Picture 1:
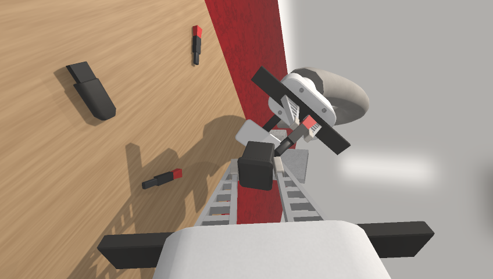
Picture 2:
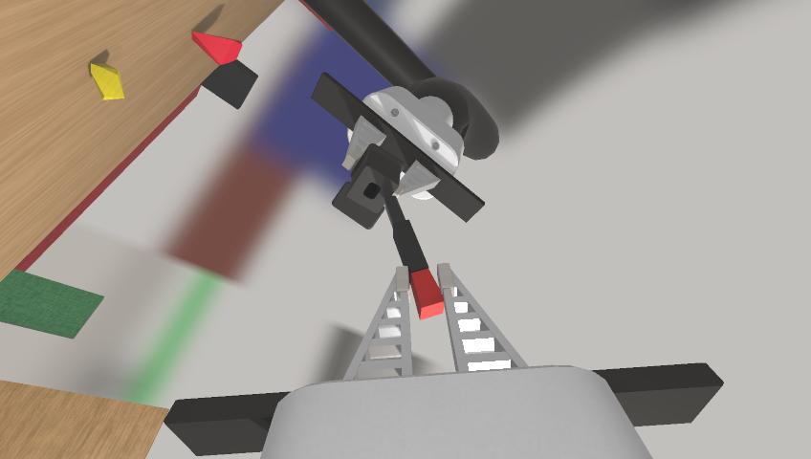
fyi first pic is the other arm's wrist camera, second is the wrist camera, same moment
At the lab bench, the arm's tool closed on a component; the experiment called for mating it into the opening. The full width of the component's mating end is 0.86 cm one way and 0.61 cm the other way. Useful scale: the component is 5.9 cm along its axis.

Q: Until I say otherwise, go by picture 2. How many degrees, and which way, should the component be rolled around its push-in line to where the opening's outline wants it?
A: 36° clockwise.
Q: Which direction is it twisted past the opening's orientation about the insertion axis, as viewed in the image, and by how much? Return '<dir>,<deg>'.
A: counterclockwise,36
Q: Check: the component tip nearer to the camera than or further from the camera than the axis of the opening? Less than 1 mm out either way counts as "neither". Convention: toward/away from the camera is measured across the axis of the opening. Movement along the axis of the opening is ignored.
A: Further
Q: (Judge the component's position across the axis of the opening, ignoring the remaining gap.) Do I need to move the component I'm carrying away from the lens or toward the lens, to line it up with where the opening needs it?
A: I need to move it toward the lens.
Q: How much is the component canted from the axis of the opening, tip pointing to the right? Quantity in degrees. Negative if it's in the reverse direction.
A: -23
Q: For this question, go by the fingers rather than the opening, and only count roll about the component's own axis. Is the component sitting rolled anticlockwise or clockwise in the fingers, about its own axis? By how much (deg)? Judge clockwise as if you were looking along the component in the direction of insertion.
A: 4° clockwise
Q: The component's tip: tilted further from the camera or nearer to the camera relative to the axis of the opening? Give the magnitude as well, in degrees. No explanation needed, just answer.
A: 10° nearer
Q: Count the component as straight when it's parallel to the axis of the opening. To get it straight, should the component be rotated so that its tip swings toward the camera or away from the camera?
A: Away from the camera
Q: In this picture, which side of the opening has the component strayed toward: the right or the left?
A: It has strayed toward the right.
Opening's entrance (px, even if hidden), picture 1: [261, 153]
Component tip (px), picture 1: [275, 154]
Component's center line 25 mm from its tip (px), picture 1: [291, 139]
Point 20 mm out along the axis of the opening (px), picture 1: [265, 138]
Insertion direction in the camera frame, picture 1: [-0.24, 0.55, -0.80]
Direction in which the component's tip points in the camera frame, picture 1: [-0.63, 0.46, -0.63]
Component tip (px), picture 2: [390, 201]
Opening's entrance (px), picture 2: [371, 191]
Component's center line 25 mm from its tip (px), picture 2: [405, 241]
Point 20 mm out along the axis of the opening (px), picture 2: [365, 214]
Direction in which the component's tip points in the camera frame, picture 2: [-0.30, -0.76, 0.57]
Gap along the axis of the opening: 3.4 mm
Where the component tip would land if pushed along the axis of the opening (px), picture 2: [391, 197]
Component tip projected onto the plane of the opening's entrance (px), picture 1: [274, 157]
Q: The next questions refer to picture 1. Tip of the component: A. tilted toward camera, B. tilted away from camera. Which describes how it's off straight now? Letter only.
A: B
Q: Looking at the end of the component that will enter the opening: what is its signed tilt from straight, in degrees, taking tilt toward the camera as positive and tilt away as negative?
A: -5°
